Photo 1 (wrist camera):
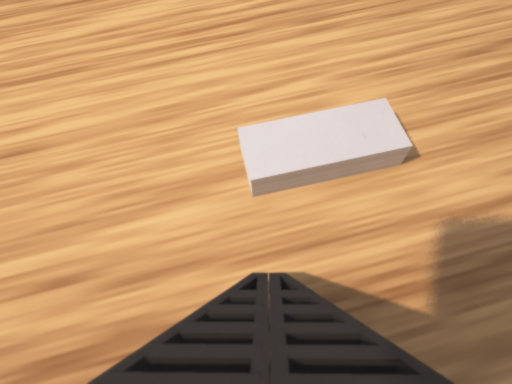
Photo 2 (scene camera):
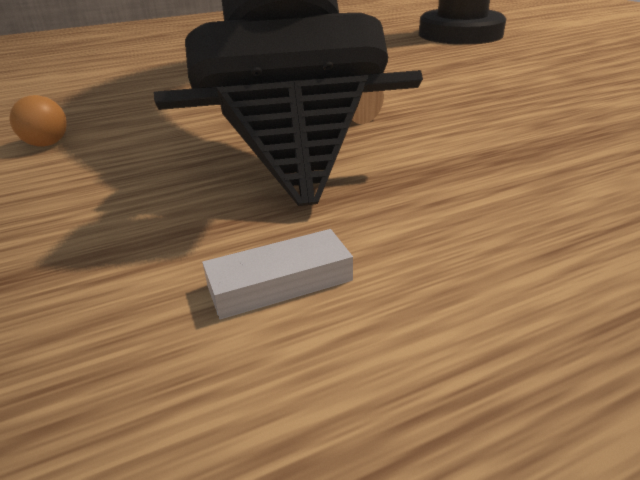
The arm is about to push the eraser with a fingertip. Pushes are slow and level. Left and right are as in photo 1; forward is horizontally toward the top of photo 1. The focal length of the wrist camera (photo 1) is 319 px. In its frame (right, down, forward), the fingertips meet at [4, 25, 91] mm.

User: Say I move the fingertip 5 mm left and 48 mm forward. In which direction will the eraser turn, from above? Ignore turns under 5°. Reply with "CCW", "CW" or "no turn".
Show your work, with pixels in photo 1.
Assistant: The push goes from [268, 278] to [252, 142].
In photo 1, it goes mostly up.
The center of mass is at [320, 146].
The push's line passes left of the center of mass.
Pushing up, left of the center of mass, turns it clockwise.
Answer: CW

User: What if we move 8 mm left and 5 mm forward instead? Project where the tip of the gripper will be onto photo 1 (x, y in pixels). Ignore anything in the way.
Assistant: [240, 263]
